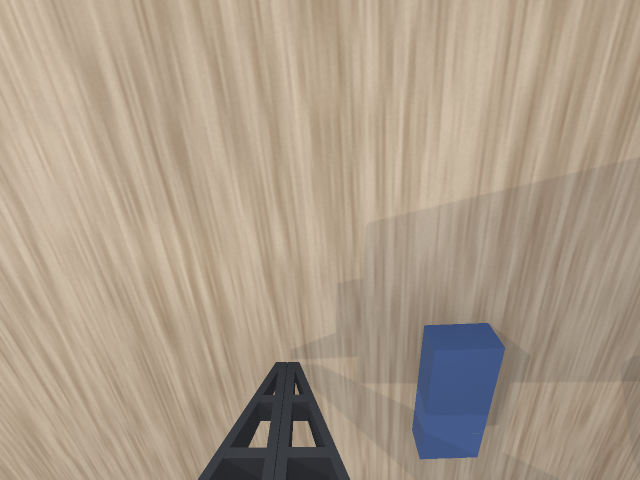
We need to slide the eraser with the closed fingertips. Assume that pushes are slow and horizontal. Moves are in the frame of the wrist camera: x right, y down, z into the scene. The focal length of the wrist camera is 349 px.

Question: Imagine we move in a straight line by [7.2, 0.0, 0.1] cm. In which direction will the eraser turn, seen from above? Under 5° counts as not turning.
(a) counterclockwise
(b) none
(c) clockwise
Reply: c
